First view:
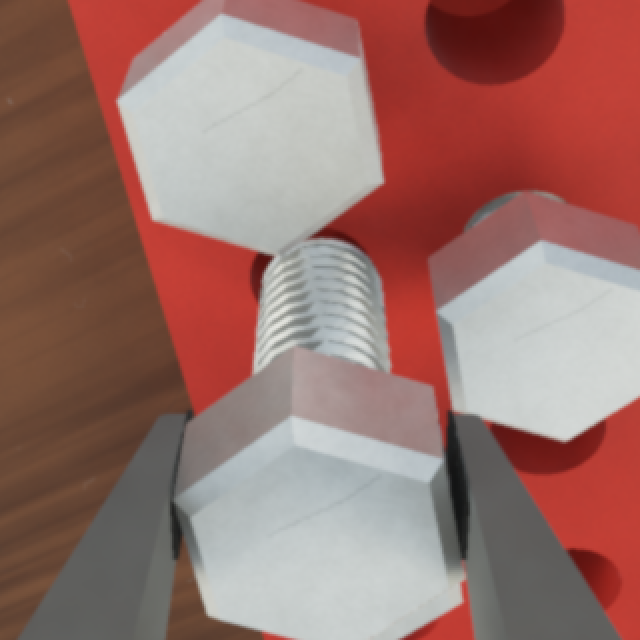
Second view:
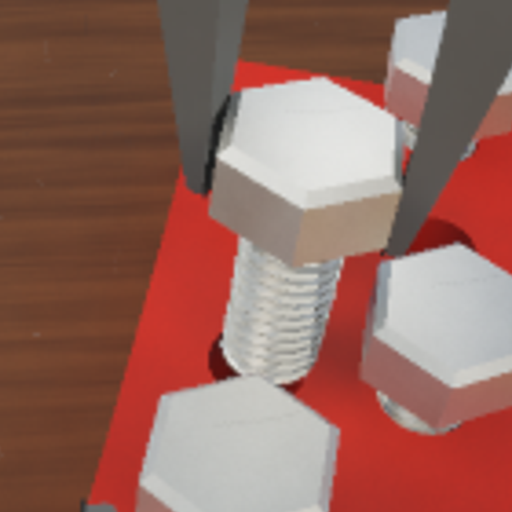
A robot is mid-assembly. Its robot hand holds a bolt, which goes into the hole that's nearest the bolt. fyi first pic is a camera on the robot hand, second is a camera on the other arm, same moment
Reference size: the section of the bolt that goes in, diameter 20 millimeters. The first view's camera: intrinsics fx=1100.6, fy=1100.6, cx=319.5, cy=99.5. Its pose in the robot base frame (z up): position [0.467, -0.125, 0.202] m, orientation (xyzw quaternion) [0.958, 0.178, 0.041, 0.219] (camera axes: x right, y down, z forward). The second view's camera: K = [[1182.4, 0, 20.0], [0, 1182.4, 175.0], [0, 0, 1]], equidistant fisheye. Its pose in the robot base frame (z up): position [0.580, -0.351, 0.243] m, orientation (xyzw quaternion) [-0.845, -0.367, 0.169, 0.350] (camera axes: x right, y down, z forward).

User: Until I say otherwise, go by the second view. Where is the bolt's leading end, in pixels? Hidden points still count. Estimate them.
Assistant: (269, 349)
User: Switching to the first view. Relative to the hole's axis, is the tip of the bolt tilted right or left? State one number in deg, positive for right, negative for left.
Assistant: 0
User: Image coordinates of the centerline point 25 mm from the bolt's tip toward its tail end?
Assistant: (321, 383)
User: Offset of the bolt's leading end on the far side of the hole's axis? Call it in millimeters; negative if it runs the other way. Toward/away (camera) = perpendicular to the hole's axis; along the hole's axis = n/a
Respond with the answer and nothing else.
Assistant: -1
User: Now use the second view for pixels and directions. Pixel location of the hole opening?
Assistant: (258, 361)
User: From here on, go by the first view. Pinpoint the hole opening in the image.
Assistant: (312, 279)
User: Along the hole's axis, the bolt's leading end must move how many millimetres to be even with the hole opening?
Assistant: 4 mm
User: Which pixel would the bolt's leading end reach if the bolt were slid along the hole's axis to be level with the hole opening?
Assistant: (321, 274)
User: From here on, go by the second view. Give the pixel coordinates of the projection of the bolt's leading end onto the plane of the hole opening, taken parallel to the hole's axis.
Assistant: (267, 360)
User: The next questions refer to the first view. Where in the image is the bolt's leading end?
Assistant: (321, 288)
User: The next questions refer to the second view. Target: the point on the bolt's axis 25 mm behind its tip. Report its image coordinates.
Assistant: (288, 261)
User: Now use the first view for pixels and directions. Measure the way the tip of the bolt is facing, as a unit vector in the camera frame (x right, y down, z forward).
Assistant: [0.00, -0.38, 0.92]
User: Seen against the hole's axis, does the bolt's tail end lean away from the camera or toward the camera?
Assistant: Toward
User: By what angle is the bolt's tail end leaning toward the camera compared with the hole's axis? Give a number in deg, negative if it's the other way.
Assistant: 3
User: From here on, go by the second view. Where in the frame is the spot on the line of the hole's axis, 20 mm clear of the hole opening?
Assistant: (271, 298)
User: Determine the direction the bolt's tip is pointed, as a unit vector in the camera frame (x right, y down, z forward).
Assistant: [0.00, 0.75, 0.66]
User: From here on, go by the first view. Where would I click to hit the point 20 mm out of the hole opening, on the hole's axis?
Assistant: (311, 357)
